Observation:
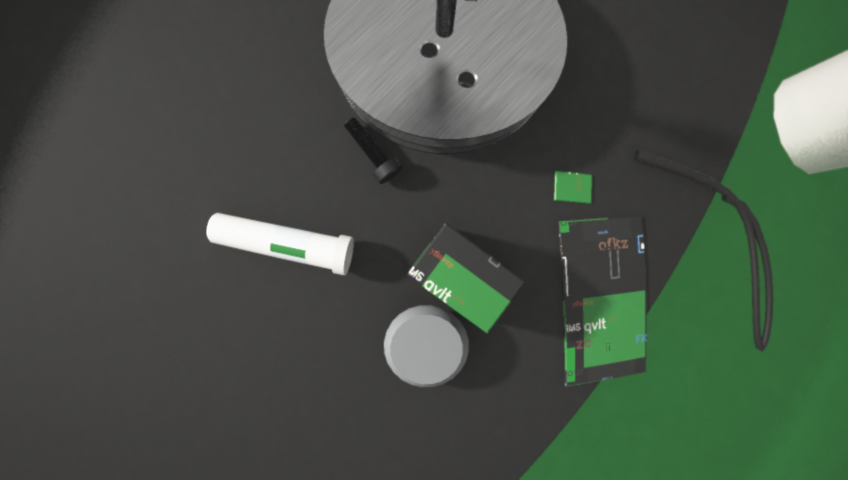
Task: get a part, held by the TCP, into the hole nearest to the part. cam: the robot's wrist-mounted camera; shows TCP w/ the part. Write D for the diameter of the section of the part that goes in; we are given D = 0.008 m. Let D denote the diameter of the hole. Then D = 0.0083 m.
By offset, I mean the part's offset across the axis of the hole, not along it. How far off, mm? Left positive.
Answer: -6 mm
